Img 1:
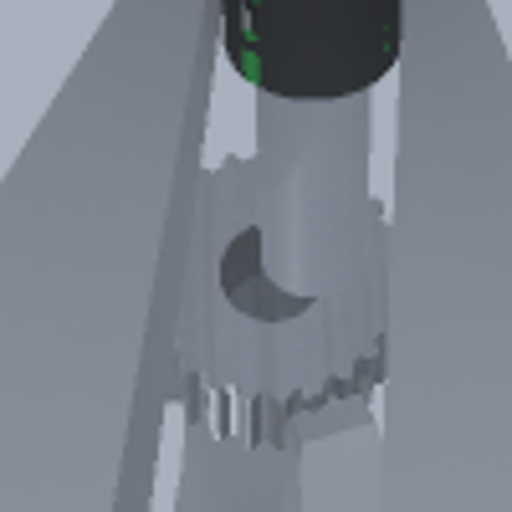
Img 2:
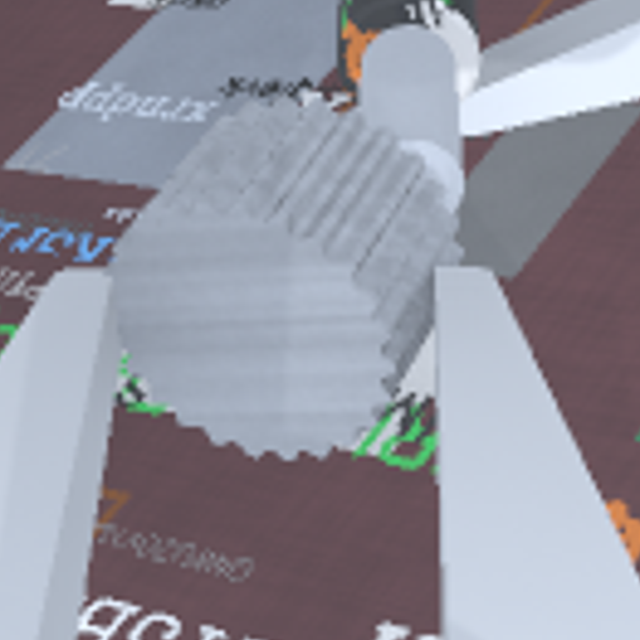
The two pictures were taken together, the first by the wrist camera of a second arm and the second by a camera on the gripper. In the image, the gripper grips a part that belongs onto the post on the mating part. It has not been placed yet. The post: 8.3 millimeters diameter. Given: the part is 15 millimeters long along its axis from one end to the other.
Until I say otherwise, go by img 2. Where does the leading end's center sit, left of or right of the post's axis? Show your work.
Leading end at (323, 224), post at (411, 194)
Gap along the axis ≈ 7.3 mm
Pushed straight on, it lands at (325, 178)
Its miss has a component of 85.5 px left
Scale that way ≈ 12.97 px/mm
Offset = 85.5 / 12.97 = 6.6 mm
Final answer: left
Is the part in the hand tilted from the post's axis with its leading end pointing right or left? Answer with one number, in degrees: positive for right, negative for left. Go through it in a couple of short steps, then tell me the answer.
Leading end at (323, 224)
10 mm back along its center line: (272, 298)
If it were straight, that would be at (320, 292)
The difference has a component of 48.2 px left
At about 14.22 px/mm, that's 48.2 / 14.22 = 3.4 mm
Its rear end leans asin(3.4 / 10) = 20° that way, so its leading end points right
Final answer: +20
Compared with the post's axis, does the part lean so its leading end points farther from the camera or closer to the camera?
closer
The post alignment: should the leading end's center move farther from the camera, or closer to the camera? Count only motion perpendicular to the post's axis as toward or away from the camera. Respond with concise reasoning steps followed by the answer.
Img 2: leading end at (323, 224), post at (411, 194)
Img 1: leading end at (272, 271), post at (314, 267)
Let g be the gap along the axis, d the offset away from img 2's camera, and s the offset to the right in img 2
s ≈ -6.6 mm
In img 2 it looks 2.1 mm out along the axis: 0.47 g + 0.88 d + 0.04 s = 2.1
In img 1 it looks 0.3 mm out along the axis: 0.65 g - 0.26 d + 0.72 s = 0.3
Solving: g = 7.3 mm, d = -1.2 mm
Final answer: farther
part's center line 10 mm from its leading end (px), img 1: (271, 311)
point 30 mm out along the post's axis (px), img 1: (315, 491)
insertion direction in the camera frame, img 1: [0.05, -0.71, -0.70]
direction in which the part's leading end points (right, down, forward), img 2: [0.30, -0.59, 0.75]
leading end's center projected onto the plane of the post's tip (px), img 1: (270, 211)
